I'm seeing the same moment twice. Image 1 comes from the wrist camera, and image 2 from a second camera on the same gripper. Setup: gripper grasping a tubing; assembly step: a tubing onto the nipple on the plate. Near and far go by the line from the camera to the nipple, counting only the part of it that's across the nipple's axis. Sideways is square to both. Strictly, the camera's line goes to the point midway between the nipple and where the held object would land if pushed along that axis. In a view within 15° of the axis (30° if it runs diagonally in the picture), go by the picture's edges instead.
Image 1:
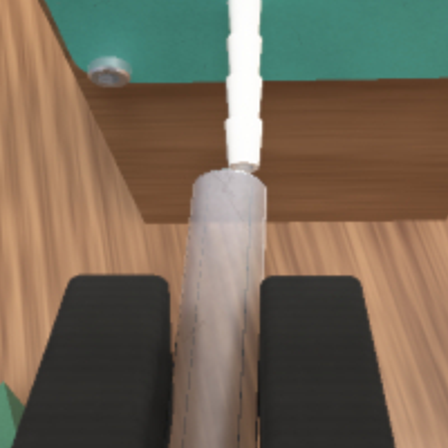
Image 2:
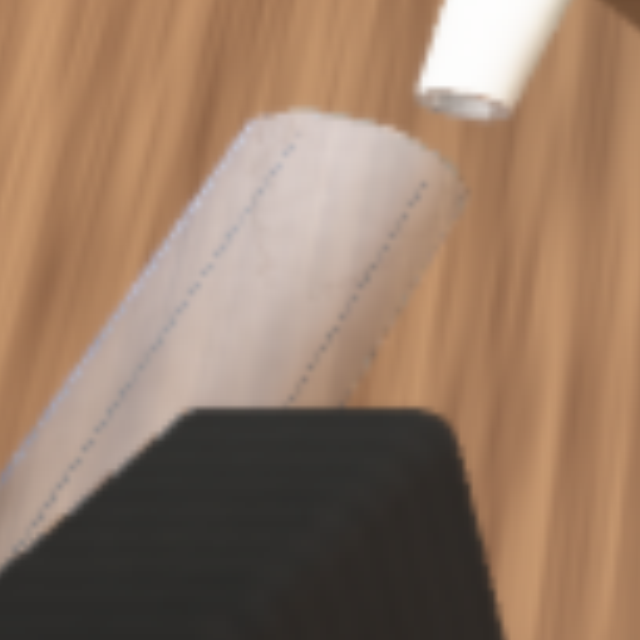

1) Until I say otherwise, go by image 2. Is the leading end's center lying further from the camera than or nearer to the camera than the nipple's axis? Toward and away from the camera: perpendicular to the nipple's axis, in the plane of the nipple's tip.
nearer
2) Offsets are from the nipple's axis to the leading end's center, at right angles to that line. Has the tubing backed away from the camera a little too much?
No
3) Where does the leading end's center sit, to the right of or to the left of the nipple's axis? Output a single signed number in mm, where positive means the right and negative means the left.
-3
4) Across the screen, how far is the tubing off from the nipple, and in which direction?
3 mm to the left
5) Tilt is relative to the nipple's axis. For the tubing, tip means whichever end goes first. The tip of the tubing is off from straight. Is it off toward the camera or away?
away
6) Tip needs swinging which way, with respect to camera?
Toward the camera.
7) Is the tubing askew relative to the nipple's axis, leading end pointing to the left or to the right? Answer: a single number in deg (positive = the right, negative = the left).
8
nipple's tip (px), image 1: [243, 167]
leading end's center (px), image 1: [230, 188]
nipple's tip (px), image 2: [463, 105]
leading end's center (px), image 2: [360, 163]
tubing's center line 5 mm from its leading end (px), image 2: [286, 276]
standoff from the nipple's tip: 3 mm
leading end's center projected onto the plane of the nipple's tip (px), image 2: [396, 82]
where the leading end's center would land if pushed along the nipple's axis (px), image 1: [230, 159]
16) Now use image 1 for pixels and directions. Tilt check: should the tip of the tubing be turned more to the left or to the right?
left
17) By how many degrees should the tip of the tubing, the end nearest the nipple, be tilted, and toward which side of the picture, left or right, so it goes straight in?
3° to the left
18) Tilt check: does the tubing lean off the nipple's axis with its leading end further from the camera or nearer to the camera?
further
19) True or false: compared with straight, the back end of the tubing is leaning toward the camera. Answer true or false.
true
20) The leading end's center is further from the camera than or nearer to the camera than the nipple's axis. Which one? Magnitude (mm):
nearer, 2 mm
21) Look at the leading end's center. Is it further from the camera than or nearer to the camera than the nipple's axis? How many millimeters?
nearer, 2 mm
